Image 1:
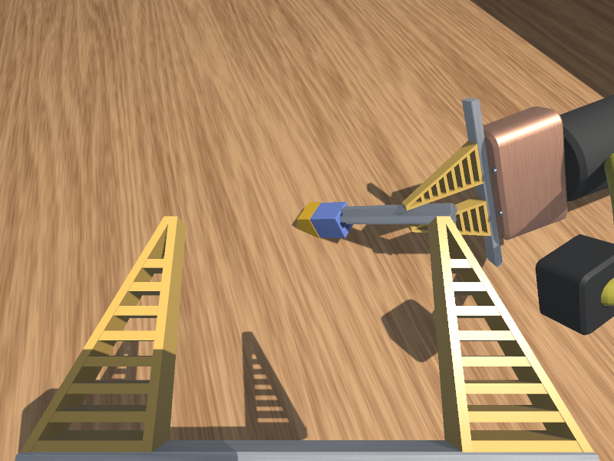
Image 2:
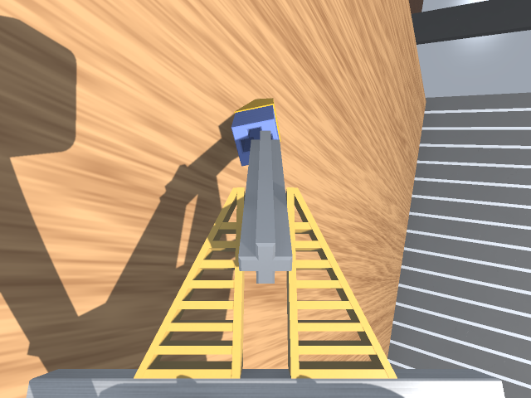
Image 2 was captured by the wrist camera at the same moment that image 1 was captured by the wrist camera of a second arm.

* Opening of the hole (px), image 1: (346, 219)
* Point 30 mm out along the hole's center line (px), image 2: (255, 168)
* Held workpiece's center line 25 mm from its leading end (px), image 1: (370, 215)
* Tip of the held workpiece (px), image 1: (344, 215)
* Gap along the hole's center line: 0.1 mm

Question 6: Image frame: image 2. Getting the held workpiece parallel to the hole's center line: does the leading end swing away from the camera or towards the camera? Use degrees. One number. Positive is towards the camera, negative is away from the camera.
0

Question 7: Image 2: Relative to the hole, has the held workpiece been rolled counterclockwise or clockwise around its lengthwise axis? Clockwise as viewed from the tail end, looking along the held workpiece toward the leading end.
Clockwise

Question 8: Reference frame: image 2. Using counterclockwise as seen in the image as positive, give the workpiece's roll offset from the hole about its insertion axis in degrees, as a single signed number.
-12
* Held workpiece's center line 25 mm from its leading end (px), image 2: (265, 163)
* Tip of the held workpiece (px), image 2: (265, 143)
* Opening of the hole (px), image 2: (257, 143)
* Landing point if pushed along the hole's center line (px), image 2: (265, 143)
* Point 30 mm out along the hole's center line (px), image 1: (377, 219)
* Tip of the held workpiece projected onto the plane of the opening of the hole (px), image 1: (344, 215)
